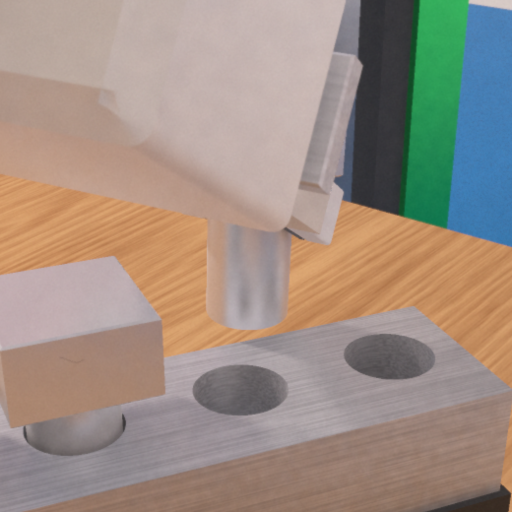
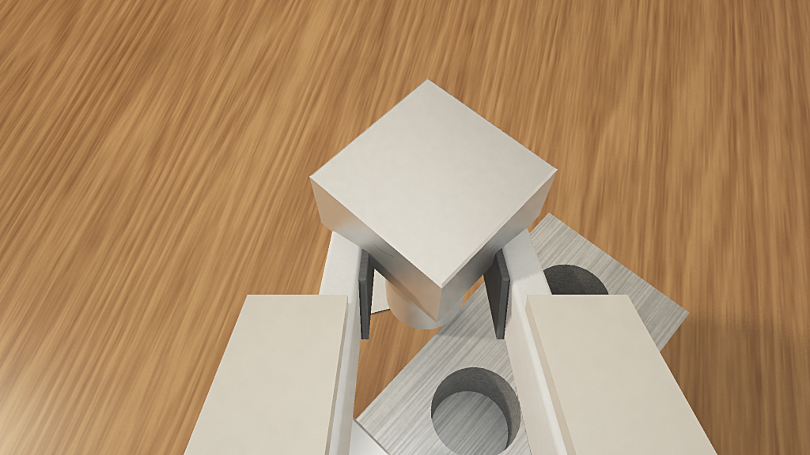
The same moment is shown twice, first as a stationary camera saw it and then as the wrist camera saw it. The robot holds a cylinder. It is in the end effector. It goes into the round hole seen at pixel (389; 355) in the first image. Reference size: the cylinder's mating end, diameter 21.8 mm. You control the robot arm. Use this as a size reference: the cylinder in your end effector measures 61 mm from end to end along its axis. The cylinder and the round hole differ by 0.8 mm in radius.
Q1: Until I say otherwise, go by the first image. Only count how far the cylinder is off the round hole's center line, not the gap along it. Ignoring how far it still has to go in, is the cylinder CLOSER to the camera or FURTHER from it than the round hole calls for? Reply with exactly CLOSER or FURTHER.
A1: FURTHER
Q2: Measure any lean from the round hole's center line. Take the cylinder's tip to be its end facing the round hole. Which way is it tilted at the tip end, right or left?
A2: left
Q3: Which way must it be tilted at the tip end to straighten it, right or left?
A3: right
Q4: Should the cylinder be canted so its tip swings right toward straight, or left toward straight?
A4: Right
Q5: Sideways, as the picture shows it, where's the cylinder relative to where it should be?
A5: Too far left
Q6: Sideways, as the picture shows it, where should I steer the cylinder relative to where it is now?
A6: Further right
